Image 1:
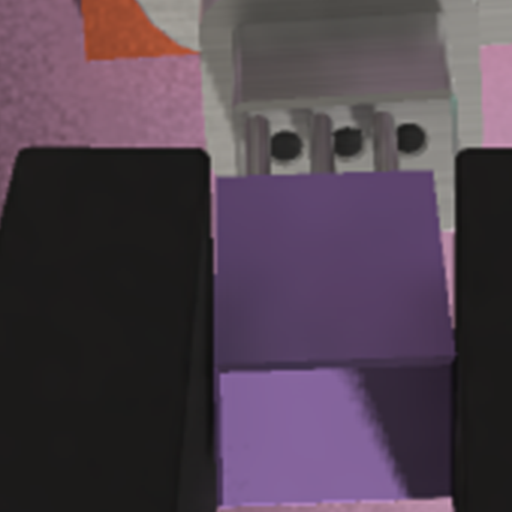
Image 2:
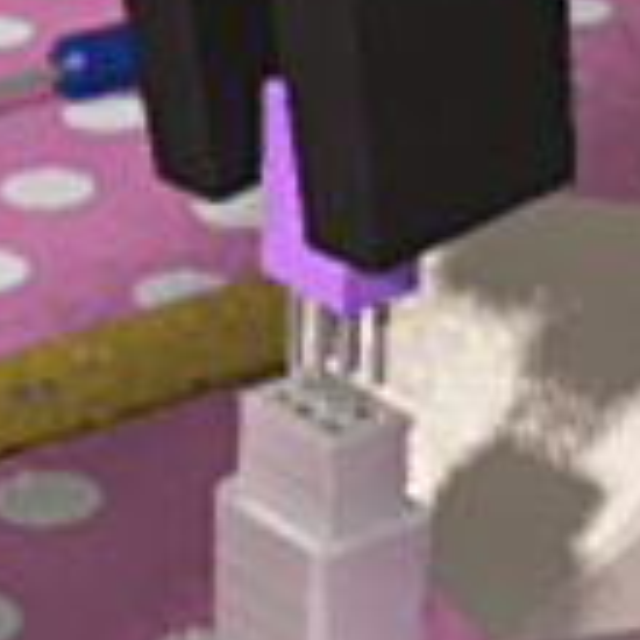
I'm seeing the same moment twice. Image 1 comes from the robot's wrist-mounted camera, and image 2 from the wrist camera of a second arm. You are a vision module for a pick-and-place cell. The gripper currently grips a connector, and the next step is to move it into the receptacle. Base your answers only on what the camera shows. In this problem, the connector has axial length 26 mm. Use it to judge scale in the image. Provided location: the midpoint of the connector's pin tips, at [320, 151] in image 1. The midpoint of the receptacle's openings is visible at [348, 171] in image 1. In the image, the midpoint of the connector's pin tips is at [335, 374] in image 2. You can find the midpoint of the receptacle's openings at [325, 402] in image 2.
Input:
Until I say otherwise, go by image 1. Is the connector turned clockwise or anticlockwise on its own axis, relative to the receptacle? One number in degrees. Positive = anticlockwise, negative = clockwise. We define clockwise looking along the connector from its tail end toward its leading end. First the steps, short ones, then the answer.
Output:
Across its leading end, its midline runs from [249, 153] to [391, 149]
Matched to the receptacle, that would run from [249, 155] to [391, 146]
So it's rolled about 2° clockwise
Answer: -2

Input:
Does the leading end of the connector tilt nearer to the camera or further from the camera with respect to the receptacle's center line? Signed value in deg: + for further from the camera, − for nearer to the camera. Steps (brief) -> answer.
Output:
If it were straight, the connector would be seen about 31° from end-on
It's seen about 31° from end-on
Its tail end leans 31 - 31 = 0°
Answer: 0

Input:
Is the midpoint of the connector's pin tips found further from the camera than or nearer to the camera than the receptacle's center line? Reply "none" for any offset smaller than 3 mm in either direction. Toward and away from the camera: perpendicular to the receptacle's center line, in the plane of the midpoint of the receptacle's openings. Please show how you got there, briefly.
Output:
Image 1: leading end at [320, 151], receptacle at [348, 171]
Image 2: leading end at [335, 374], receptacle at [325, 402]
Let g be the gap along the axis, d the offset away from image 1's camera, and s the offset to the right in image 1
s ≈ -1.5 mm
In image 1 it looks -1.2 mm out along the axis: 0.52 g + 0.85 d + 0.01 s = -1.2
In image 2 it looks 2.5 mm out along the axis: 0.89 g - 0.29 d - 0.34 s = 2.5
Solving: g = 1.5 mm, d = -2.3 mm
Answer: none

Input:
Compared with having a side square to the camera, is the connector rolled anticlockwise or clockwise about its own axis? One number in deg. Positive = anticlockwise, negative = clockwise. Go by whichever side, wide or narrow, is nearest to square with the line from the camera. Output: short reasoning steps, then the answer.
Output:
Across its leading end, its midline runs from [249, 153] to [391, 149]
Square to the camera, that would run from [249, 155] to [391, 146]
So it's rolled about 2° clockwise
Answer: -2
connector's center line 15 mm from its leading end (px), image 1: [329, 306]
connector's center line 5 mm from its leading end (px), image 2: [338, 321]
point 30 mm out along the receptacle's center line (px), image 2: [338, 66]
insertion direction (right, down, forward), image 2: [0.06, 0.82, 0.57]
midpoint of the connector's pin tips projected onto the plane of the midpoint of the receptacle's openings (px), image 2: [335, 389]
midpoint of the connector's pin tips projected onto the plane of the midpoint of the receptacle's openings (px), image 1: [319, 137]
